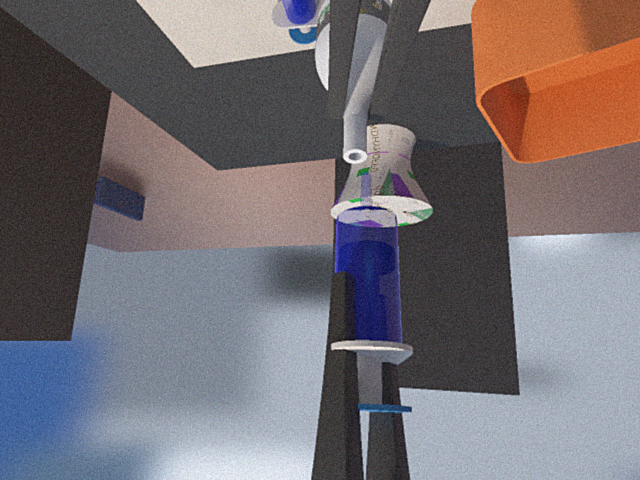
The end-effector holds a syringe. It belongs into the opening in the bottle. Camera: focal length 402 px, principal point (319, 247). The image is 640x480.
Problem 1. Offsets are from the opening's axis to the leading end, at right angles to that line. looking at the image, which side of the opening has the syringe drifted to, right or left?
right
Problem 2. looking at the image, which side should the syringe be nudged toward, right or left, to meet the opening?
left
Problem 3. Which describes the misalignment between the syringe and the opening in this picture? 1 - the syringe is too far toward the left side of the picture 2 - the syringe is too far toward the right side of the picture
2
